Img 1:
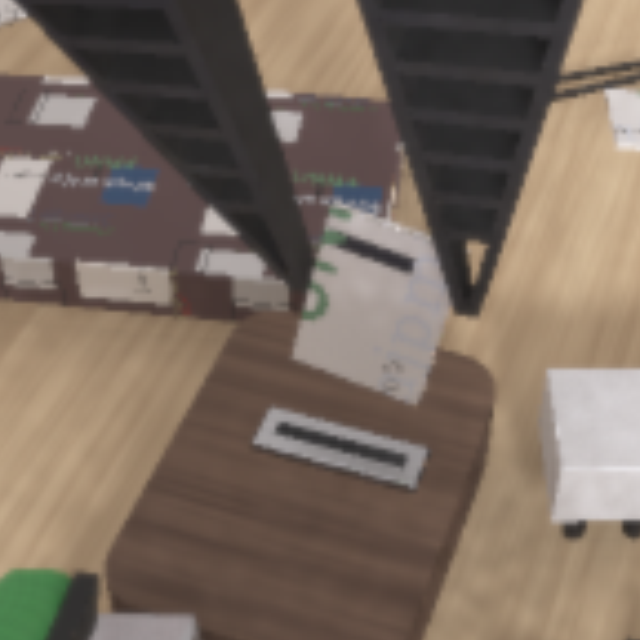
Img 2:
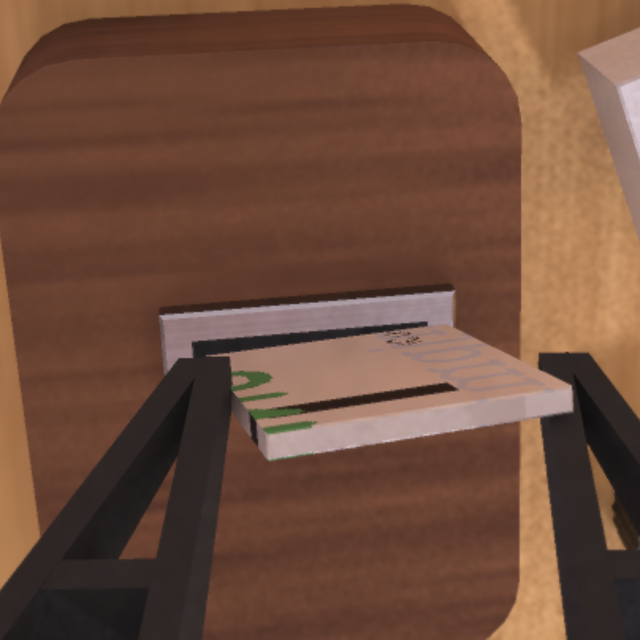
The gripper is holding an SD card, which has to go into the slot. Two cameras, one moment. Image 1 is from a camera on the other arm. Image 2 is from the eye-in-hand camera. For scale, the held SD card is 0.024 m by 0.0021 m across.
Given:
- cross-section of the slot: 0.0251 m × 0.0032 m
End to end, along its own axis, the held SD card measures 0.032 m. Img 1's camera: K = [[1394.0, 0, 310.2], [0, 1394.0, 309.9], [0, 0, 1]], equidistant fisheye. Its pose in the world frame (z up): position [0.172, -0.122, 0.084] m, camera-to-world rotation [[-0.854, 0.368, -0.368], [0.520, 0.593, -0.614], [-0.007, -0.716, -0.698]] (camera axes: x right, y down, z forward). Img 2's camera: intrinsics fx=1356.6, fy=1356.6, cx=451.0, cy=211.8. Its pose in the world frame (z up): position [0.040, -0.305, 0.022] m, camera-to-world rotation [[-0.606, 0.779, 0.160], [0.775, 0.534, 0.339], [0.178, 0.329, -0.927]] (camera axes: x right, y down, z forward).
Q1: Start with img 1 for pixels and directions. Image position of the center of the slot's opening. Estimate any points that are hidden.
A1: [340, 444]
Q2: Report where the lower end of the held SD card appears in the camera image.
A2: [355, 379]
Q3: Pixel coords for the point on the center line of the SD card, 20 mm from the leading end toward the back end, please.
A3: [382, 286]
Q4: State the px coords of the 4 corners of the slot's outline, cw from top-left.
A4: [279, 420], [409, 455], [404, 468], [273, 433]
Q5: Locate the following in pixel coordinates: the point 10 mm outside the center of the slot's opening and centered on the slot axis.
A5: [341, 407]
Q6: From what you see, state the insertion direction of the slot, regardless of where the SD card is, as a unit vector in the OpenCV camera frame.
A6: [0.01, 0.72, 0.70]
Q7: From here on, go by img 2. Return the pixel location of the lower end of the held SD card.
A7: [329, 349]
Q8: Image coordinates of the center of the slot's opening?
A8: [312, 344]
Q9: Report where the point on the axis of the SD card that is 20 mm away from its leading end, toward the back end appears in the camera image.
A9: [383, 390]
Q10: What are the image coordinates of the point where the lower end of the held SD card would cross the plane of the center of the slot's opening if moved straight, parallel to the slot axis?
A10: [317, 299]
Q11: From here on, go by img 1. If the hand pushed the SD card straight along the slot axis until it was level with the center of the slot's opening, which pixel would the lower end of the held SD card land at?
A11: [354, 425]
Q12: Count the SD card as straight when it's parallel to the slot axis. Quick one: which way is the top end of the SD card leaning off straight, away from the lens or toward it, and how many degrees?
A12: Away from the lens, 11°
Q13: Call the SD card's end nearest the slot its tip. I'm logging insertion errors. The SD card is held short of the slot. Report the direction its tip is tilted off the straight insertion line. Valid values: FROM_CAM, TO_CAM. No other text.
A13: TO_CAM
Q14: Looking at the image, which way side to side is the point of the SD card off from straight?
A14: Left
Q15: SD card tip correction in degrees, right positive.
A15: 12
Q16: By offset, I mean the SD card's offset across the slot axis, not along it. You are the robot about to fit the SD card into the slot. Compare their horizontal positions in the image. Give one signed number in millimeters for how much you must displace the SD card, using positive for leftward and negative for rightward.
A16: +2 mm
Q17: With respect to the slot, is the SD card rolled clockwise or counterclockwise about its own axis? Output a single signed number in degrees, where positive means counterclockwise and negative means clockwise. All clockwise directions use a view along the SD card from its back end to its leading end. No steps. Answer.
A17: 0
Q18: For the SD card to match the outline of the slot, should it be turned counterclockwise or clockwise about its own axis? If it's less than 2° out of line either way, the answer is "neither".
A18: neither
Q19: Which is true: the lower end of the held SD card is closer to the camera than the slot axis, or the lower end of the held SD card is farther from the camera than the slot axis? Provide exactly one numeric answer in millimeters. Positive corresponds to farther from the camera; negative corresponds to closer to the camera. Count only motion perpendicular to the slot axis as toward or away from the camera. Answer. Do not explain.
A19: 5
